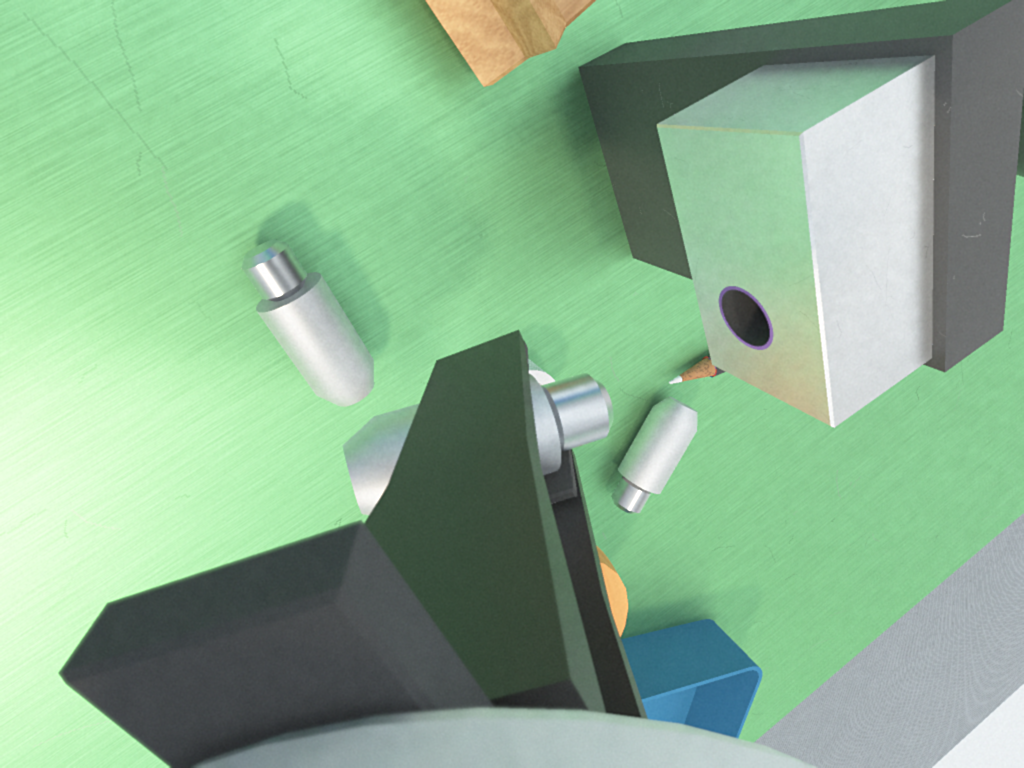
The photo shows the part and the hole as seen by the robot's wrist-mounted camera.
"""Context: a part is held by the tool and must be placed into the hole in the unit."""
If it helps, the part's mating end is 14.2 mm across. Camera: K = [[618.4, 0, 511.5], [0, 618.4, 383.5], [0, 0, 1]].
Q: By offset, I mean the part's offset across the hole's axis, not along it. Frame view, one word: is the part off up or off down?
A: up
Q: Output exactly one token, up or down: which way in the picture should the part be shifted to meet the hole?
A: down
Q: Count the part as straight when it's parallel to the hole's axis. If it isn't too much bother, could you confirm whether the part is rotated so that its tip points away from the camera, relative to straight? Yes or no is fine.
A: Yes
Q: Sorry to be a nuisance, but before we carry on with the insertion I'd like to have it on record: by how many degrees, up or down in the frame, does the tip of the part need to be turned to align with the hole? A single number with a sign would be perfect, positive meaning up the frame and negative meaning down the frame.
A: +14.6°
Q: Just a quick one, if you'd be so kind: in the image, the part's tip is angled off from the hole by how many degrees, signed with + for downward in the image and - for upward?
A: +14.6°
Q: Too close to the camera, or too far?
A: Too close.
